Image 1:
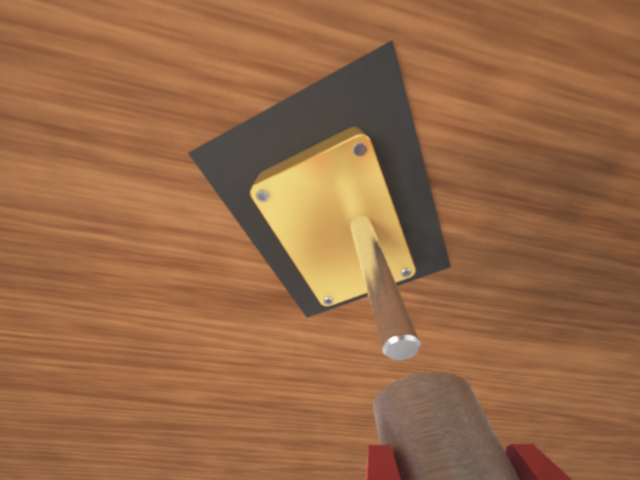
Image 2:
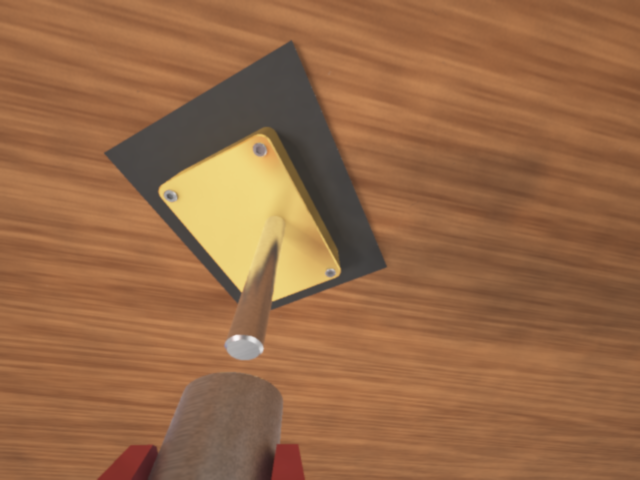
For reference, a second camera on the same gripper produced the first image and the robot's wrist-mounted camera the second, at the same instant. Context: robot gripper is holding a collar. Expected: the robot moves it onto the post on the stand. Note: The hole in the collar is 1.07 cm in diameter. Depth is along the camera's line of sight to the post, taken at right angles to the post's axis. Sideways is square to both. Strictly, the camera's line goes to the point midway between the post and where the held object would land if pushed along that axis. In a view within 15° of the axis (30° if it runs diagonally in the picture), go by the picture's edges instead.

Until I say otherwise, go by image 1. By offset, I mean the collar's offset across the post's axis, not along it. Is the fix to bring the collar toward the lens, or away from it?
Toward the lens, 1 mm.
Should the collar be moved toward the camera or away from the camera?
toward the camera
